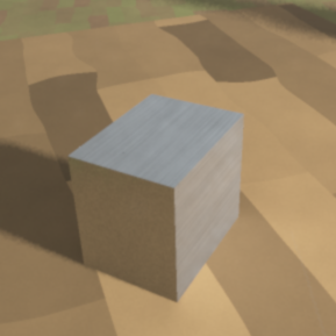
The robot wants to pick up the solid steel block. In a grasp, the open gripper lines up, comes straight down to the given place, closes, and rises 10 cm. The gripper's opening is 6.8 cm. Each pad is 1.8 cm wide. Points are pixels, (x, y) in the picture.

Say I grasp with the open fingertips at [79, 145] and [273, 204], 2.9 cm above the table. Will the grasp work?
Yes.
